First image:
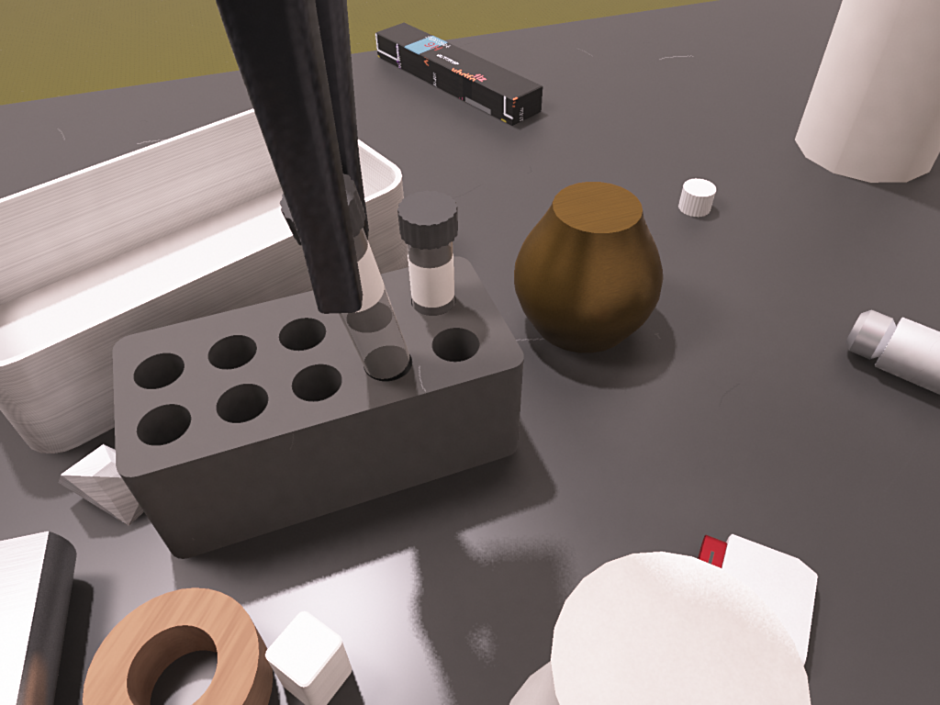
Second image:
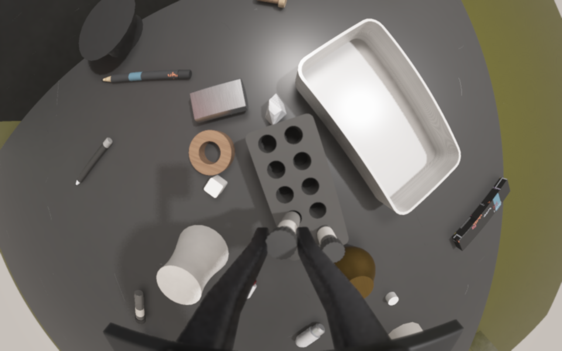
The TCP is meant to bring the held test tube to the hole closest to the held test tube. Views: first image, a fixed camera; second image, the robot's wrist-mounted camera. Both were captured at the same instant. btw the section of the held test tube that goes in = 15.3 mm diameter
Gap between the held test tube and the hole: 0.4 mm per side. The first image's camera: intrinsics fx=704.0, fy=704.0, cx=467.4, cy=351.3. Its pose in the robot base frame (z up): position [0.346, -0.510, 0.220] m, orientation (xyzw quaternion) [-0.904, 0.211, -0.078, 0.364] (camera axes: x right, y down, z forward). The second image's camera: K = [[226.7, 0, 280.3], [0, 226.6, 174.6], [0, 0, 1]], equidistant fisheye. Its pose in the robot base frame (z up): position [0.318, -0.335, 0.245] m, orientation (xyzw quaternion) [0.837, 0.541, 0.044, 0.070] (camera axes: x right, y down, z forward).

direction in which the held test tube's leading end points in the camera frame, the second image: [0.14, -0.03, 0.99]
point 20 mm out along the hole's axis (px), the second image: x=294, y=226
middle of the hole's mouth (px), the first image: x=387, y=363
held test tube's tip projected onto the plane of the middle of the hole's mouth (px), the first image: x=388, y=365
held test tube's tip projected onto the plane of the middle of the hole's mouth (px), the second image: x=291, y=218
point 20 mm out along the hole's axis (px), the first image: x=381, y=319
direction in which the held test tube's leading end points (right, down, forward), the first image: [0.15, 0.57, 0.81]
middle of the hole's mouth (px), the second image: x=293, y=218
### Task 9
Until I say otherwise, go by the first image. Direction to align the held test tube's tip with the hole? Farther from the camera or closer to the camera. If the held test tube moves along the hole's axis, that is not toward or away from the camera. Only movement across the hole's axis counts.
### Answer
farther
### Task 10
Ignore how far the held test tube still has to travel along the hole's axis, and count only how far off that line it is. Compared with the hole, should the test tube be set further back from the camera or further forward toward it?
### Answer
Further back
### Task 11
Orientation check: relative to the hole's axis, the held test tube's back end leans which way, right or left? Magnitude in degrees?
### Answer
left, 9°
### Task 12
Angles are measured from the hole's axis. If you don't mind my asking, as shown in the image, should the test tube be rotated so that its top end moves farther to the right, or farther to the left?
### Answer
Its top end should move 9° farther to the right.
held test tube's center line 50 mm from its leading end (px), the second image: x=285, y=235
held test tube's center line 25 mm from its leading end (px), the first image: x=367, y=313
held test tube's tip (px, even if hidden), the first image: x=387, y=360
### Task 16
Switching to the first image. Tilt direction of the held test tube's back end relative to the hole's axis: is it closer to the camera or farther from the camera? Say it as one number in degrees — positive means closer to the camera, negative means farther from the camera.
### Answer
7
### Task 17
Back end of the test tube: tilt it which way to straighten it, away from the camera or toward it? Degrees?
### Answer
Away from the camera, 7°
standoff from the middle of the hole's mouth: 2 mm
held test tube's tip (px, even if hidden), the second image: x=291, y=219
